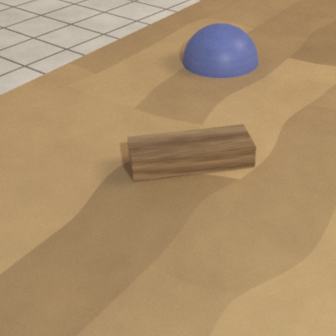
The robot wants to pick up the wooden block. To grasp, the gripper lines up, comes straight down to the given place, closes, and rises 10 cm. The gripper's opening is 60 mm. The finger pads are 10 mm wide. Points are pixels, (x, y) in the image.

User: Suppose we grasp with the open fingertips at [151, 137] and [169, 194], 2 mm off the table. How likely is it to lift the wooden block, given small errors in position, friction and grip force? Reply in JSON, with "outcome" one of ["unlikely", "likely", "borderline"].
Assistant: {"outcome": "likely"}
